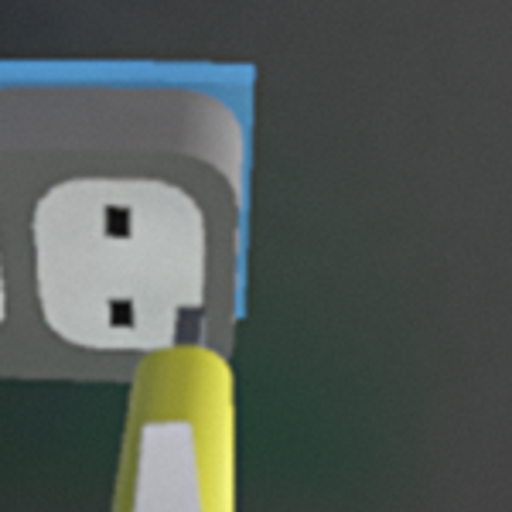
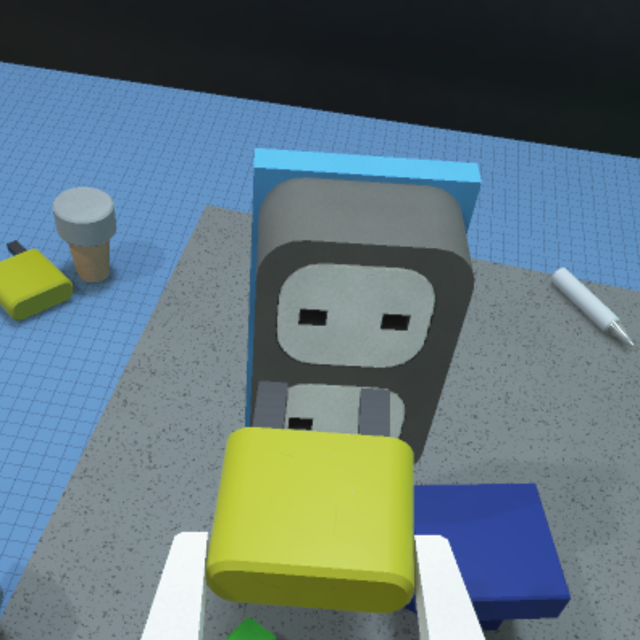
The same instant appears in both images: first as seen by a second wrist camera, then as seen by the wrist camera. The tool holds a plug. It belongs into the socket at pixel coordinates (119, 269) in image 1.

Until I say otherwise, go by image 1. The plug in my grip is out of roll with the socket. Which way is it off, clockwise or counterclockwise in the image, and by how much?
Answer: Counterclockwise, by 3°.
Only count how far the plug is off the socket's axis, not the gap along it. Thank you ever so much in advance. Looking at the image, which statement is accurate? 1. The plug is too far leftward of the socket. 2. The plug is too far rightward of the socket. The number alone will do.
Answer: 2
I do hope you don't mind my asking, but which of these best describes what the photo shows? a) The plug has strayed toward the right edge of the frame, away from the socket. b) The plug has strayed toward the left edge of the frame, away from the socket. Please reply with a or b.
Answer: a
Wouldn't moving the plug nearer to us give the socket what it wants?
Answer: No
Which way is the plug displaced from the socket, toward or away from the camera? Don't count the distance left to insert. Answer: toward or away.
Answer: toward
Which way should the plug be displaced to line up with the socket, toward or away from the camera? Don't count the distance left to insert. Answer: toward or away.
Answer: away
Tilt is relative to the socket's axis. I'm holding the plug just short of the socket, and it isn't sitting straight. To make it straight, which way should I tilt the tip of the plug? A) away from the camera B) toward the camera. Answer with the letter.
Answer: B
